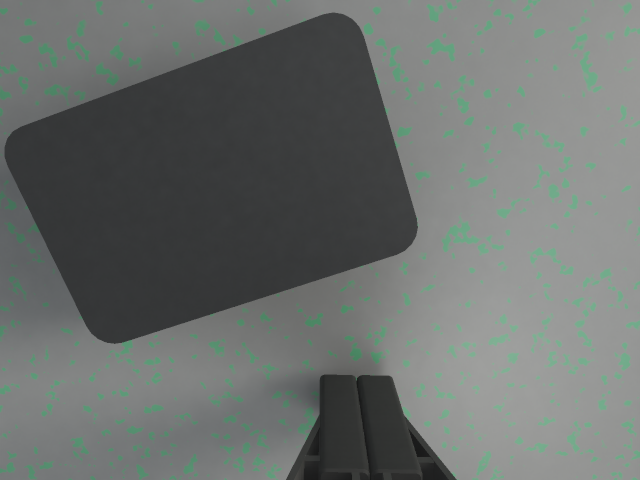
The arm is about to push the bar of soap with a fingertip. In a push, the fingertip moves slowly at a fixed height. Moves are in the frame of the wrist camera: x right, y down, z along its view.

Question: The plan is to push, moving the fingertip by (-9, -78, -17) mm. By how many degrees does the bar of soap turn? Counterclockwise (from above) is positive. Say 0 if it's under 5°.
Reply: 41

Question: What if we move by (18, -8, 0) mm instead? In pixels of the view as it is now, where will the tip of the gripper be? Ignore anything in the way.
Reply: (412, 377)

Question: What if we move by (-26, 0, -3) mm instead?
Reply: (270, 407)
